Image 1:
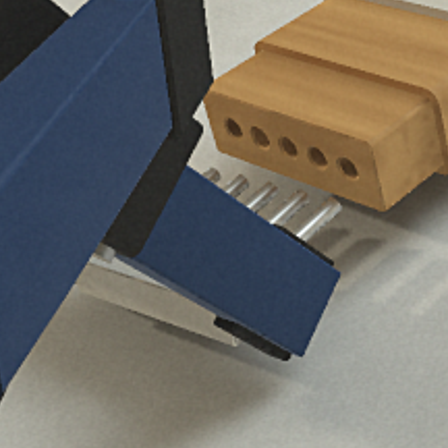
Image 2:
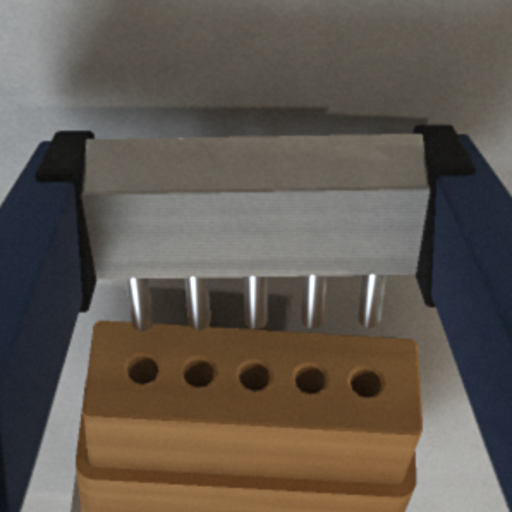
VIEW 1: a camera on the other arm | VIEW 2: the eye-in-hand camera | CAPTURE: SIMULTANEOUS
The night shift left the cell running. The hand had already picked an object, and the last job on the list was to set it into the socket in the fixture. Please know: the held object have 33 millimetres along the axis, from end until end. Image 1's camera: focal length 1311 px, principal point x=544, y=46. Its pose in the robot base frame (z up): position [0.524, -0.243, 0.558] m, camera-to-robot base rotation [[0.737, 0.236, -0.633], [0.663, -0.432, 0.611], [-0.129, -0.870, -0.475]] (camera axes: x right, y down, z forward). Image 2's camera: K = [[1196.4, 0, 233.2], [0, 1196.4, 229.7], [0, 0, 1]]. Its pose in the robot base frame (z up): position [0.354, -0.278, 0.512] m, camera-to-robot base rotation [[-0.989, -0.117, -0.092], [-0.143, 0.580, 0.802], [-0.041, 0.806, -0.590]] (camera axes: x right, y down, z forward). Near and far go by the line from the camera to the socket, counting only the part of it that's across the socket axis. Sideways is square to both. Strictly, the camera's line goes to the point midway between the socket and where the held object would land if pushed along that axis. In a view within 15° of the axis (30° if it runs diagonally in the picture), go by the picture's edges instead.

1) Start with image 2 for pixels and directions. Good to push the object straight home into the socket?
No. Tilt the object's rear end 4° right and 2° towards the camera, pivoting on its leading end. Twist it 3° clockwise, as seen from its rear end. Move the object 0.8 mm right and 5.4 mm towards the camera. Then slide it straight in.
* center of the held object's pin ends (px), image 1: x=272, y=188
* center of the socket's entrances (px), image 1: x=287, y=148
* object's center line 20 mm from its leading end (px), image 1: x=198, y=252
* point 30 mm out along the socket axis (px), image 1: x=165, y=233
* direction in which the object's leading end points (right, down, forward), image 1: [0.53, -0.51, 0.68]
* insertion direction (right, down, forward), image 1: [0.59, -0.45, 0.67]
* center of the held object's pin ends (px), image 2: x=255, y=320
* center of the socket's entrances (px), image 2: x=254, y=375
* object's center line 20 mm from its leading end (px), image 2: x=255, y=231
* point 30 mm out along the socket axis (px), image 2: x=269, y=255
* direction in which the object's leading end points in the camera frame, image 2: [0.02, 0.63, 0.78]
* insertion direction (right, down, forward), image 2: [-0.05, 0.59, 0.81]
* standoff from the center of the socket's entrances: 6.1 mm
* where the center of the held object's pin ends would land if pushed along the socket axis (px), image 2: x=253, y=342
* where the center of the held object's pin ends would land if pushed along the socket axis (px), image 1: x=295, y=172
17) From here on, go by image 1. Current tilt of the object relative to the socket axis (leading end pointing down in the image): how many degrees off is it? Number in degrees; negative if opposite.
-5
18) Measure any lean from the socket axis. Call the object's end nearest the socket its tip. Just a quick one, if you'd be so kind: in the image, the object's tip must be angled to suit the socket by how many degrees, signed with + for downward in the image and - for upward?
+5°
